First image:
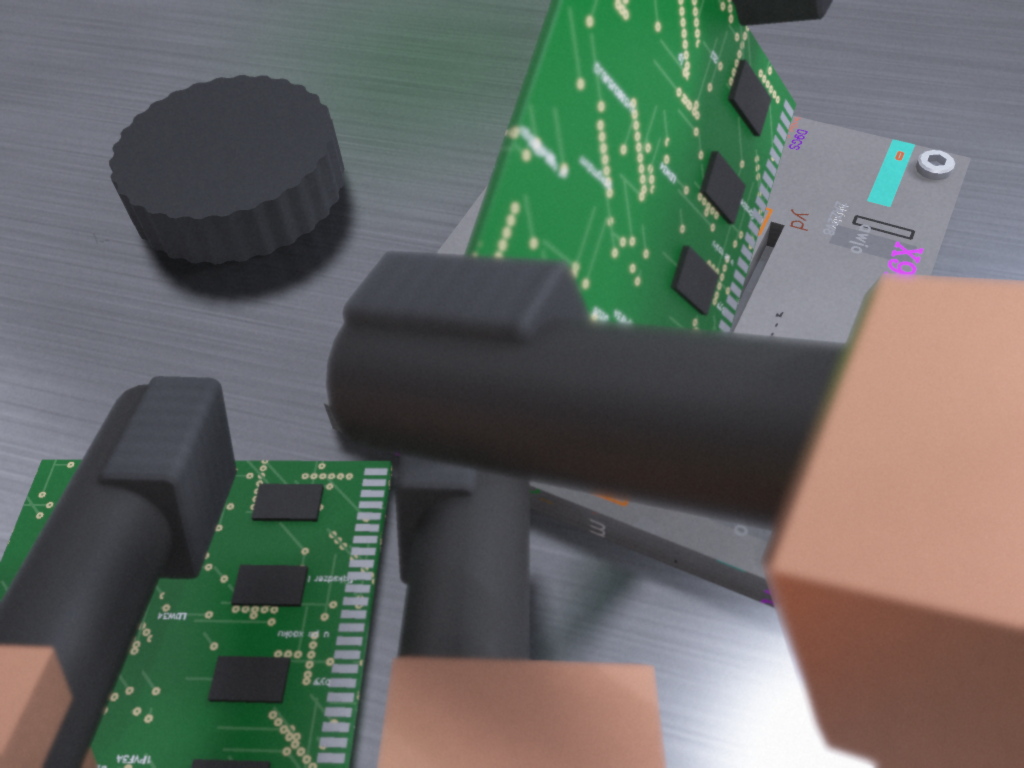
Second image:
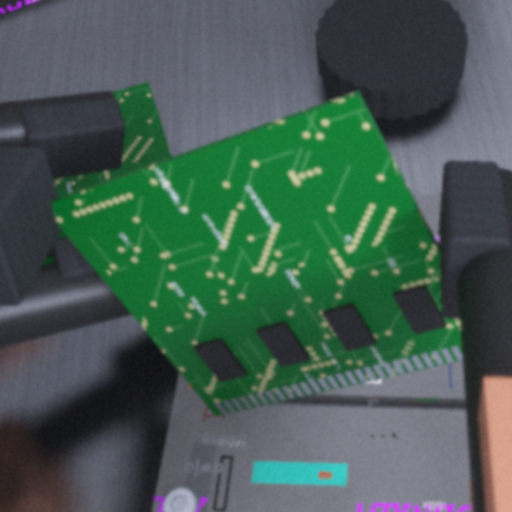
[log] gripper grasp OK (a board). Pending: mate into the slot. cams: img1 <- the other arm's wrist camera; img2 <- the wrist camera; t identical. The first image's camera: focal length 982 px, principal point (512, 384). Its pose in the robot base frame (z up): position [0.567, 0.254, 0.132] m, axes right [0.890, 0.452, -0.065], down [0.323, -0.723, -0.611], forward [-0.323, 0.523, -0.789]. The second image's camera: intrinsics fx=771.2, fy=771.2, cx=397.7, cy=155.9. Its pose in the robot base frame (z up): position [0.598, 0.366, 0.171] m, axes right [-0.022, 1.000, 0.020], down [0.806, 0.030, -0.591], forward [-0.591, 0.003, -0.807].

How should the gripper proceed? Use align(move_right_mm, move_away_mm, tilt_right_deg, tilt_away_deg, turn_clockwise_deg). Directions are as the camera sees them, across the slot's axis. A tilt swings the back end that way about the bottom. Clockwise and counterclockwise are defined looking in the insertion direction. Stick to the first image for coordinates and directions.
align(-1.5, 0.3, 26, 22, 0)
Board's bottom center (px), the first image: (739, 284)
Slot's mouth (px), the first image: (719, 343)
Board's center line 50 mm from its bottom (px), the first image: (570, 109)
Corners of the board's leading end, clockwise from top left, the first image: (785, 110), (795, 110), (690, 469), (680, 467)
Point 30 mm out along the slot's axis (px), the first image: (741, 204)
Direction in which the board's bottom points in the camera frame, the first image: [0.56, 0.31, 0.77]
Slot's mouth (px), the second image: (349, 401)
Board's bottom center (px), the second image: (346, 384)
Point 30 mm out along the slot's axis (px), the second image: (344, 345)
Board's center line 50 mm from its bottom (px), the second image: (215, 189)
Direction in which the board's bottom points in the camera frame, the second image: [0.40, 0.78, 0.47]
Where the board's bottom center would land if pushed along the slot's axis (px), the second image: (349, 408)
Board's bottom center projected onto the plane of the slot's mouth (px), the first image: (728, 346)

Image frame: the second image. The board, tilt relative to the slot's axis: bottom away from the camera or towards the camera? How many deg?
Towards, 26°

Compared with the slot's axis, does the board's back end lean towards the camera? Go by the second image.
No
